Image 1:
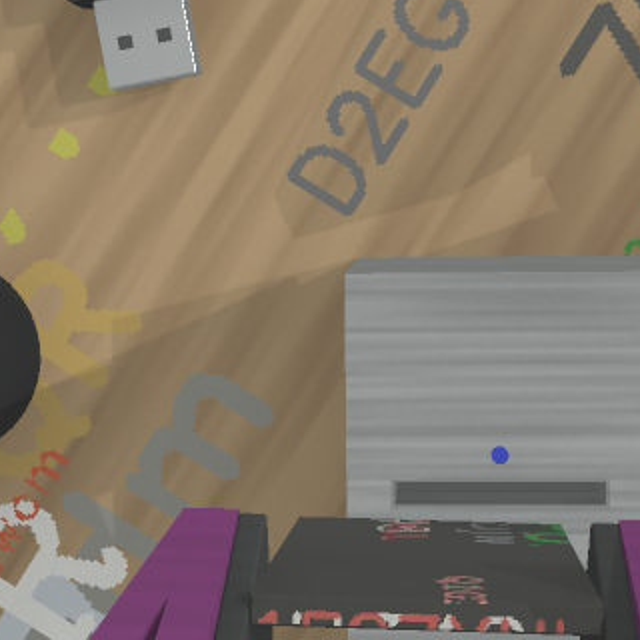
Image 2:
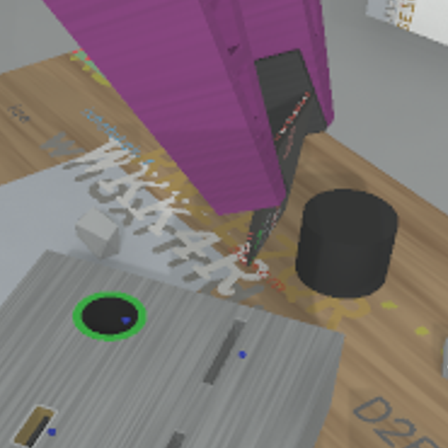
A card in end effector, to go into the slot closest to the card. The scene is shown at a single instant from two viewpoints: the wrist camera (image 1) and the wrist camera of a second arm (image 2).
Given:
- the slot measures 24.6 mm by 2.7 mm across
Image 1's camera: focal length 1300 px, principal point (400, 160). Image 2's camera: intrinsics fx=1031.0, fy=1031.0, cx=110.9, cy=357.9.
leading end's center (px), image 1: (429, 531)
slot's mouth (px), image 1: (500, 494)
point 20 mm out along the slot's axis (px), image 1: (509, 544)
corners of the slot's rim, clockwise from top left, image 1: (394, 483), (606, 482), (606, 505), (394, 505)
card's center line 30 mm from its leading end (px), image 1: (426, 608)
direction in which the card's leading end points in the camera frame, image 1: [0.03, 0.11, 0.99]
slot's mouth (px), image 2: (224, 350)
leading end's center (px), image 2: (263, 236)
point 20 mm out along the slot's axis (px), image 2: (230, 288)
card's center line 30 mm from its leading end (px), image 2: (291, 126)
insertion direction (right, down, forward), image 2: [0.01, 0.72, 0.70]
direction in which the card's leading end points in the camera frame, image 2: [-0.08, 0.68, 0.72]
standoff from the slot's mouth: 31 mm
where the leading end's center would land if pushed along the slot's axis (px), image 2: (252, 335)
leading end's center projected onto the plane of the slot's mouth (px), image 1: (431, 456)

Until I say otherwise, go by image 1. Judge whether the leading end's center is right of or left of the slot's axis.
left

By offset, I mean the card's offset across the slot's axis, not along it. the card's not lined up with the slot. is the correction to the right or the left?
to the right

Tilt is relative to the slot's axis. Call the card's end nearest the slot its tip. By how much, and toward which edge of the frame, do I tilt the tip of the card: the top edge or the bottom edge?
6° toward the top edge

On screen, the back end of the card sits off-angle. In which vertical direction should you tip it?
Down

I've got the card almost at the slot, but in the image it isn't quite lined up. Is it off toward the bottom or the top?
top

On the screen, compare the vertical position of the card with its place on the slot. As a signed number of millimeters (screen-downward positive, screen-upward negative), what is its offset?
-4 mm

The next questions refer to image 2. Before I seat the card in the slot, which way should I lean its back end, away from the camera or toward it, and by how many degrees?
Away from the camera, by 2 degrees.

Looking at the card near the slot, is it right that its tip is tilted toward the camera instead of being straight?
No
